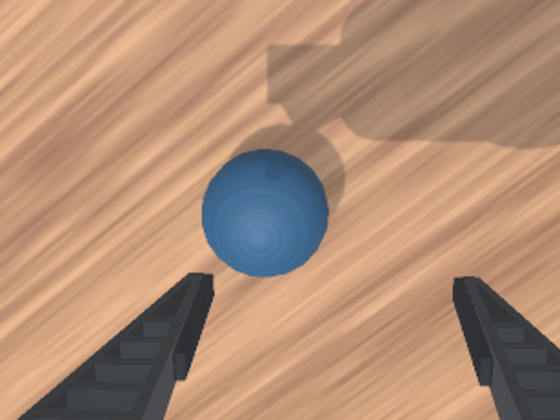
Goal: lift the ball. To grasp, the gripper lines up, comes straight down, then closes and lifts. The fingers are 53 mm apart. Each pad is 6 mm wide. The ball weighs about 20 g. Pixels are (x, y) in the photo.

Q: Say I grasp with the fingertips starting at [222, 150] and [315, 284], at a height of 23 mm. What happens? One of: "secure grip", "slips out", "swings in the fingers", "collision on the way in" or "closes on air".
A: secure grip
